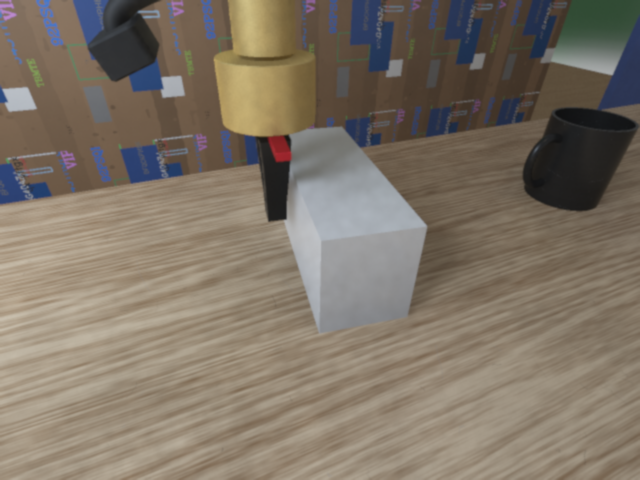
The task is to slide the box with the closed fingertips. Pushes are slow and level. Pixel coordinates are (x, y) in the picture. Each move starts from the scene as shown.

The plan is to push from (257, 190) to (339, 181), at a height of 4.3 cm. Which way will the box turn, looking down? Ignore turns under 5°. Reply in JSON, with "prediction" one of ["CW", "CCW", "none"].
{"prediction": "CW"}

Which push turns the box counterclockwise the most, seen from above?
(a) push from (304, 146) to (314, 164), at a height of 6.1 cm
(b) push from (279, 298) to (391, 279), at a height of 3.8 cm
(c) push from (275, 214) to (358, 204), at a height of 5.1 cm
(b)

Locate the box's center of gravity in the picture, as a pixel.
(332, 212)

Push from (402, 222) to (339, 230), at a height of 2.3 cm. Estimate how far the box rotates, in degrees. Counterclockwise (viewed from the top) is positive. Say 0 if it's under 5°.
0

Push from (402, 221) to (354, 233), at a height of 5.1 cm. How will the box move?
It slides, and turns clockwise by about 20° (seen from above).
